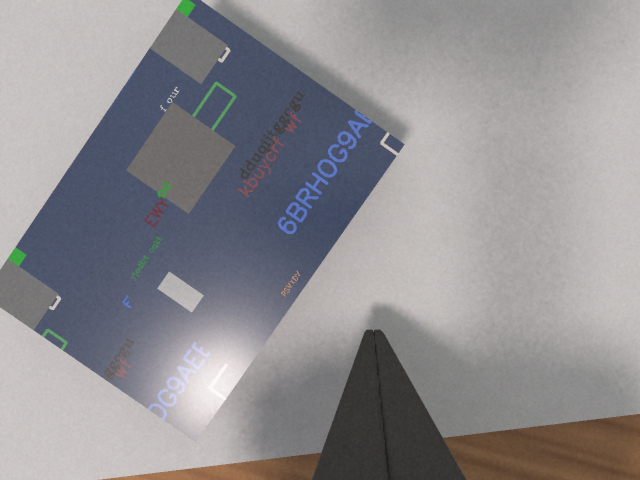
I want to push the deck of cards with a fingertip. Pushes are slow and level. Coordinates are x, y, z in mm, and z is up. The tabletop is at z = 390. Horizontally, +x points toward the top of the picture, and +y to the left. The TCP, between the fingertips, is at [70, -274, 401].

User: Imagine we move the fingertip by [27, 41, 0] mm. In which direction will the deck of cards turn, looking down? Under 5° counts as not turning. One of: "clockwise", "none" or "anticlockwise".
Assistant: none
